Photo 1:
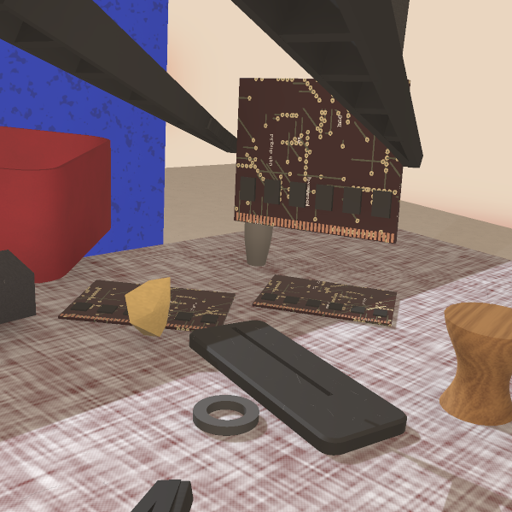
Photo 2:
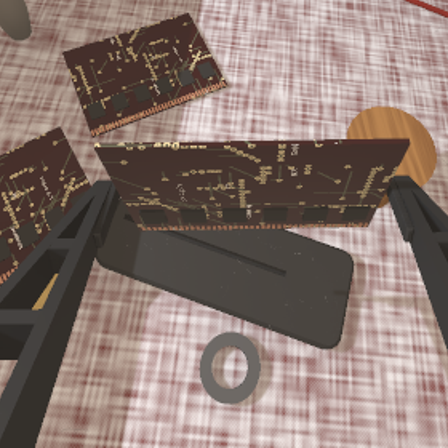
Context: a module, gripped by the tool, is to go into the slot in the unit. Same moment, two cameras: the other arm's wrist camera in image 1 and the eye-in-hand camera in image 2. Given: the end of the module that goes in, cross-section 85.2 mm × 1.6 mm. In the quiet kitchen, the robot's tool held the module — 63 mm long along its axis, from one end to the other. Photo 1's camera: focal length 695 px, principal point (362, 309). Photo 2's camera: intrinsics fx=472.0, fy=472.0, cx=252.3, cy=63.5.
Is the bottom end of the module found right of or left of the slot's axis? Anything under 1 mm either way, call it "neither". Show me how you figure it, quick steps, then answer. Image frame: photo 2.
Lower end at (253, 227), slot at (204, 244)
Gap along the axis ≈ 69.3 mm
Pushed straight in, it lands at (239, 263)
Its miss has a component of 36.1 px right
Scale that way ≈ 2.0 px/mm
Offset = 36.1 / 2.0 = 18.0 mm
Answer: right

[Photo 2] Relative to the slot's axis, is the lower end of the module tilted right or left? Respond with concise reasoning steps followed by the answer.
Lower end at (253, 227)
50 mm back along its center line: (252, 165)
If it were straight, that would be at (271, 181)
The difference has a component of 18.4 px left
At about 3.44 px/mm, that's 18.4 / 3.44 = 5.3 mm
Its upper end leans asin(5.3 / 50) = 6° that way, so its lower end points right
Answer: right

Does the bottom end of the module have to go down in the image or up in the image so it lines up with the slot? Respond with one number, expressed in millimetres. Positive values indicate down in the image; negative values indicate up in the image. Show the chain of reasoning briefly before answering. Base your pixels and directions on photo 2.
Lower end at (253, 227), slot at (204, 244)
Gap along the axis ≈ 69.3 mm
Pushed straight in, it lands at (239, 263)
Its miss has a component of 17.9 px down in the image
Scale that way ≈ 2.12 px/mm
Offset = 17.9 / 2.12 = 8.4 mm
Answer: -8.4

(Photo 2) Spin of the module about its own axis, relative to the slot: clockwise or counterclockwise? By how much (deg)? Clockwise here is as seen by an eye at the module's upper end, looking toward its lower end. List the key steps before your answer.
Across its lower end, its midline runs from (145, 228) to (362, 225)
Matched to the slot, that would run from (154, 196) to (362, 260)
So it's rolled about 18° counterclockwise
Answer: counterclockwise, 18°

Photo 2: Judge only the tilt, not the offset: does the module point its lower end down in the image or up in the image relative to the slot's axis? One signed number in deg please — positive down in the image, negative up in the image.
5

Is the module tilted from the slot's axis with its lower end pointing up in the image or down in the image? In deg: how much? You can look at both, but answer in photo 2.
down, 5°

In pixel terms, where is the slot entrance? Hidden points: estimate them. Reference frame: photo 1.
(277, 358)

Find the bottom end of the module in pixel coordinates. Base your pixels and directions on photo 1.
(309, 231)

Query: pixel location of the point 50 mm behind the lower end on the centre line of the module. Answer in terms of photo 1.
(317, 112)

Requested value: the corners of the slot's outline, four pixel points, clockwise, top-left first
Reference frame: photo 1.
(231, 328), (236, 327), (332, 393), (327, 395)

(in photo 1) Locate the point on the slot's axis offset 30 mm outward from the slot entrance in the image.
(282, 300)

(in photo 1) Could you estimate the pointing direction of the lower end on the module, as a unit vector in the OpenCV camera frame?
[-0.08, 0.98, 0.21]

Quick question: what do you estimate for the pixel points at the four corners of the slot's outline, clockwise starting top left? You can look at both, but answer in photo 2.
(127, 213), (285, 270), (283, 276), (124, 219)

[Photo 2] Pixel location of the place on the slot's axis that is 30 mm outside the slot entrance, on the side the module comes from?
(205, 229)

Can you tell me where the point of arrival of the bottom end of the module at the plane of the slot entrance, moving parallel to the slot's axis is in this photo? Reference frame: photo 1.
(296, 375)

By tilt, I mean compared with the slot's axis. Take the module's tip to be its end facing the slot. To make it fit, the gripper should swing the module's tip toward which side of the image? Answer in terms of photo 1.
Left
